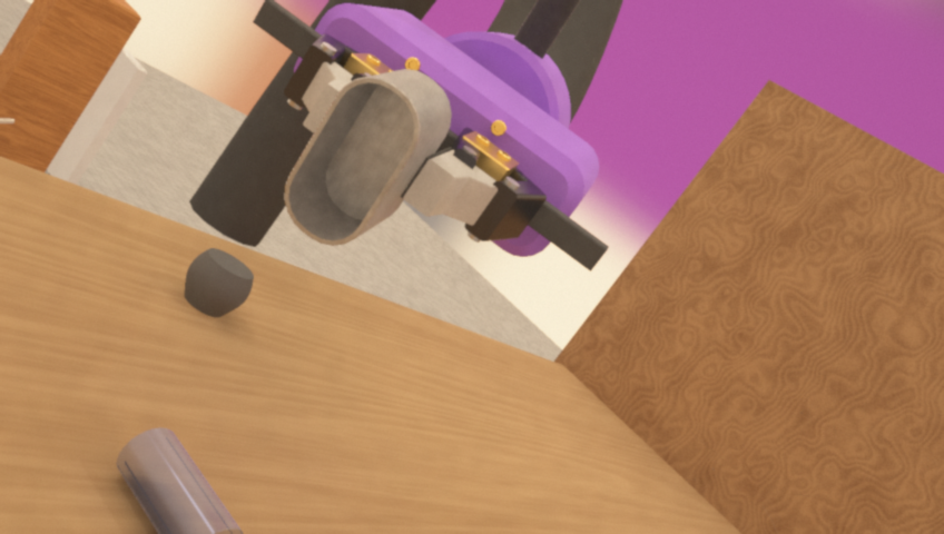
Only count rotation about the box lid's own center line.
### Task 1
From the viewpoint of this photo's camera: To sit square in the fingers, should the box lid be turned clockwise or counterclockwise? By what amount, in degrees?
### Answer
0 deg
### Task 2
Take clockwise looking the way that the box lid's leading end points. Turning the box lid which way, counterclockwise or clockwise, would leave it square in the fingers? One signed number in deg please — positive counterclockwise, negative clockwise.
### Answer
0
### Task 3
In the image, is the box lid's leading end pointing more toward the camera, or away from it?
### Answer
toward
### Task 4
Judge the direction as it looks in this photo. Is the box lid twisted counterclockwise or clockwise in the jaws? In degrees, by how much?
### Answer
0 deg
